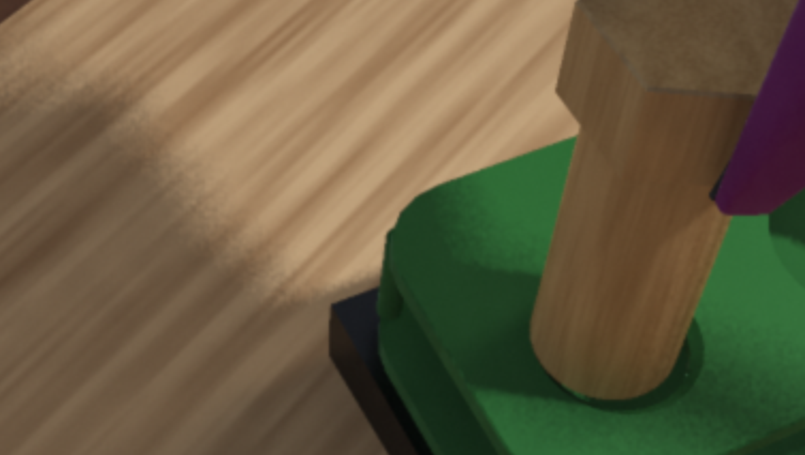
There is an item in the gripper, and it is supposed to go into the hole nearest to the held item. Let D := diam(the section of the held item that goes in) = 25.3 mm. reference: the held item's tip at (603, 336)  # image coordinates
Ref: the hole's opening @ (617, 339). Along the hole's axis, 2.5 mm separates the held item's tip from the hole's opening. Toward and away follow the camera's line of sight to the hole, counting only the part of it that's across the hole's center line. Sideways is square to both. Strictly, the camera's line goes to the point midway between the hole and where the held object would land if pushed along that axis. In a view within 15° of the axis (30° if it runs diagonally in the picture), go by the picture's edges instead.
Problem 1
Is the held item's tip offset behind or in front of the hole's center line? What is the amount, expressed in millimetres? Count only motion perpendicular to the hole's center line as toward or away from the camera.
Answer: 2 mm in front
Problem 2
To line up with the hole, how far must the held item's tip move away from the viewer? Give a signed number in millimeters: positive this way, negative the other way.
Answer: 2
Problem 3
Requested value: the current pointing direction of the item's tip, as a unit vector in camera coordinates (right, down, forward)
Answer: [-0.03, 0.61, 0.79]
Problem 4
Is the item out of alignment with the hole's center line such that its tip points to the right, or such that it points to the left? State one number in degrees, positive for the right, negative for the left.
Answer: 1
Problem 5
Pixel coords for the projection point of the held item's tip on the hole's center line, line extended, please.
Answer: (620, 331)
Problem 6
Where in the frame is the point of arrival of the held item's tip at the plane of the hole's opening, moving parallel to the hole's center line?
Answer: (600, 344)
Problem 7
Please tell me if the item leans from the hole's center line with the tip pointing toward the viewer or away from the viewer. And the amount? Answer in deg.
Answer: 1° toward
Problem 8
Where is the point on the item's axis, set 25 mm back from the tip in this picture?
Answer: (631, 248)
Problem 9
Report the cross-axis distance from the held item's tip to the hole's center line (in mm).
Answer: 3
